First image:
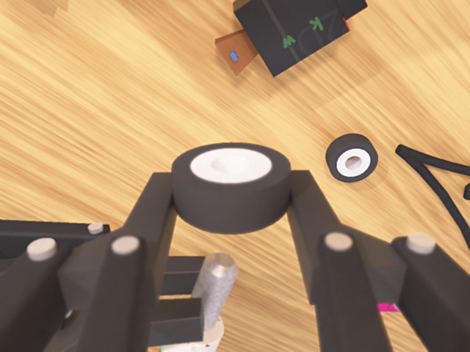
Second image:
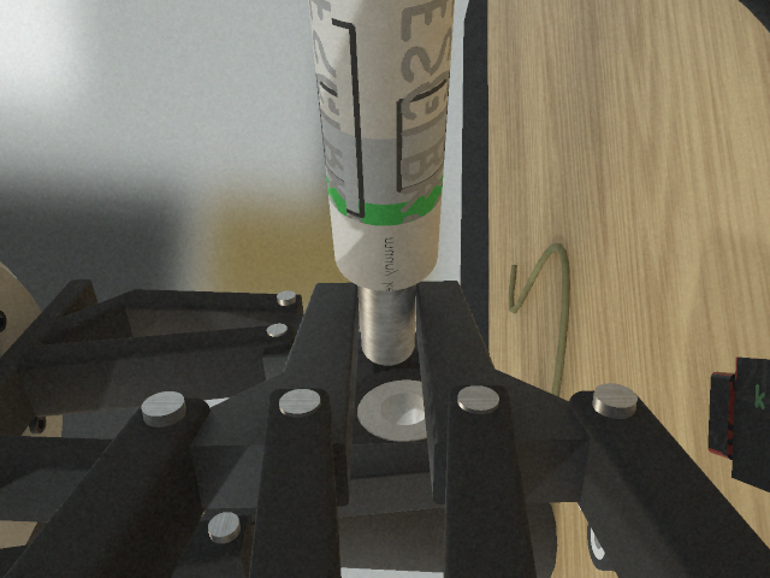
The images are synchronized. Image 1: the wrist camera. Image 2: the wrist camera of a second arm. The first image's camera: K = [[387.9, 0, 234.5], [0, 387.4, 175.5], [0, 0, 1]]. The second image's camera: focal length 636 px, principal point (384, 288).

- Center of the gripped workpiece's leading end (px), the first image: (231, 203)
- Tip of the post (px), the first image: (224, 259)
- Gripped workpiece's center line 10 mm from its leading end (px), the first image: (231, 167)
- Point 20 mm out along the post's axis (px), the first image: (249, 198)
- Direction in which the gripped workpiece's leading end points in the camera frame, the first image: [0.01, 0.89, 0.45]
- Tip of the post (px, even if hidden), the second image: (388, 350)
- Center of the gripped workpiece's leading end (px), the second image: (404, 408)
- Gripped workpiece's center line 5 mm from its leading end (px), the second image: (405, 427)
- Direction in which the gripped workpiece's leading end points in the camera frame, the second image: [-0.05, -0.87, -0.48]
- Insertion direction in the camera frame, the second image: [-0.01, -0.67, -0.74]
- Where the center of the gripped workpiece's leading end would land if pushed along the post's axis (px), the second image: (405, 363)
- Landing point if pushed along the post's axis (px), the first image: (213, 249)

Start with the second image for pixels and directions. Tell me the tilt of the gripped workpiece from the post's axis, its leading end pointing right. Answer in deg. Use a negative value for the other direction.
-2

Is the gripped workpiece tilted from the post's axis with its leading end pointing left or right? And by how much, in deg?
Left, 2°

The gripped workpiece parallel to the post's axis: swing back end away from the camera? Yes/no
Yes

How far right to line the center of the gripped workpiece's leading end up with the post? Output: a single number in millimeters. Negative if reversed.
-3

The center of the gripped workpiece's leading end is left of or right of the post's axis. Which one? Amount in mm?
Right, 3 mm

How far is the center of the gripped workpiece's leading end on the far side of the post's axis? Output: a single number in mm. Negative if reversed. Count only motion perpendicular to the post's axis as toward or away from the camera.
-3

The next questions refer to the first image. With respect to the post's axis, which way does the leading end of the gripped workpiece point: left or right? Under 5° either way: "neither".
Right

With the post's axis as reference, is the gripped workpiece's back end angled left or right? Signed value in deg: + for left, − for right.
19
